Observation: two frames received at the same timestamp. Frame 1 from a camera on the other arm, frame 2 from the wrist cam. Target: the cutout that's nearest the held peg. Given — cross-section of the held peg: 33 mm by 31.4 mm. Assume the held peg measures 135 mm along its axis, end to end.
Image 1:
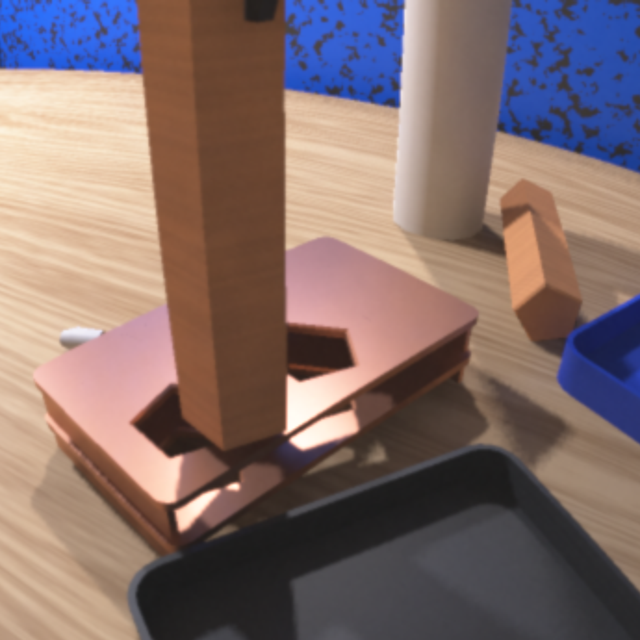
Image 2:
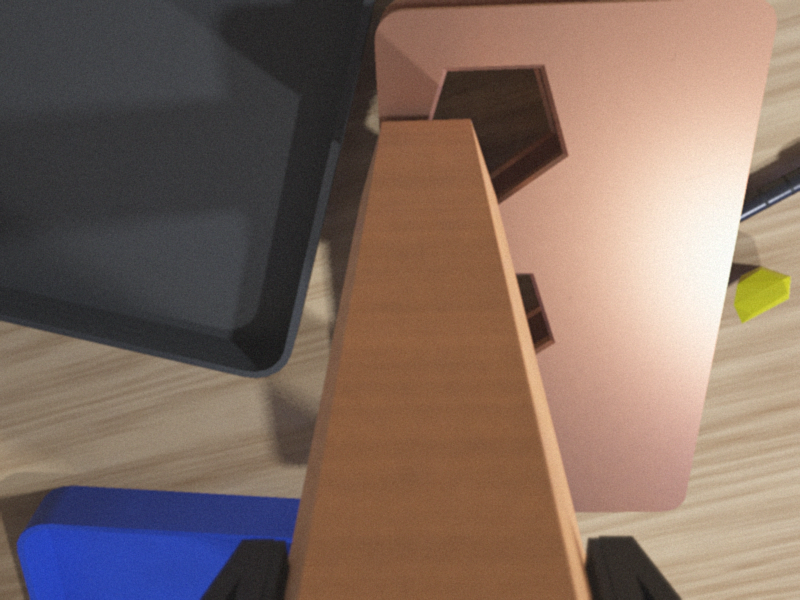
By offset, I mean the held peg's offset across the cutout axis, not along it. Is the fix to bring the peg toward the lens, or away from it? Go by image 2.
Toward the lens, 6.1 mm.

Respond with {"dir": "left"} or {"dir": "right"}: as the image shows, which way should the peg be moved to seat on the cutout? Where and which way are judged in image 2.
{"dir": "right"}

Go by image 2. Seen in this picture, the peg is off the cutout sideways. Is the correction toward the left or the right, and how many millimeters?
Toward the right, 17.0 mm
